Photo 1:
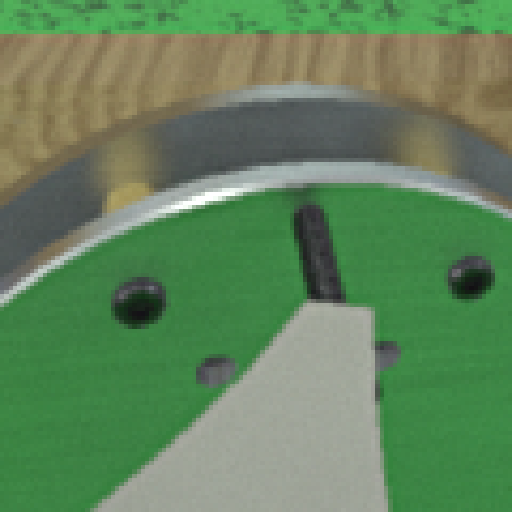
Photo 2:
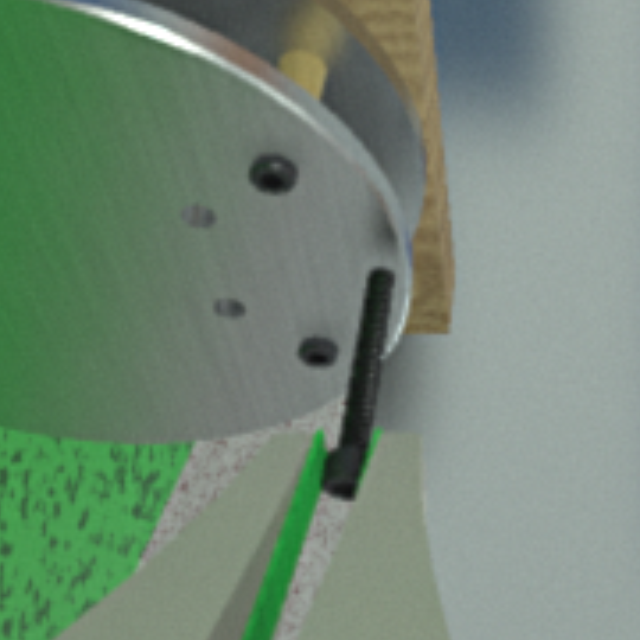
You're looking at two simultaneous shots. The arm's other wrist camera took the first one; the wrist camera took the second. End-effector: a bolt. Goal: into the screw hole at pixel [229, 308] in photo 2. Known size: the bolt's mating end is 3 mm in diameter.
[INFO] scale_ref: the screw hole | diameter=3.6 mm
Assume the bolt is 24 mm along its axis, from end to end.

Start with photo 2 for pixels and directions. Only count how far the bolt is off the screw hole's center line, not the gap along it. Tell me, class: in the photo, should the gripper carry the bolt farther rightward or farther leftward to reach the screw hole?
It should carry it farther leftward.
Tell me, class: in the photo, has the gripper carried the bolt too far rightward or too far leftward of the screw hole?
It has carried it too far rightward.
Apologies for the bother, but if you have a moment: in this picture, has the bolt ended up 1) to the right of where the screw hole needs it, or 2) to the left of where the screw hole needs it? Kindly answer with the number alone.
1
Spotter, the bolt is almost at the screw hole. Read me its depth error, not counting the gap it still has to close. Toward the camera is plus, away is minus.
+13.6 mm
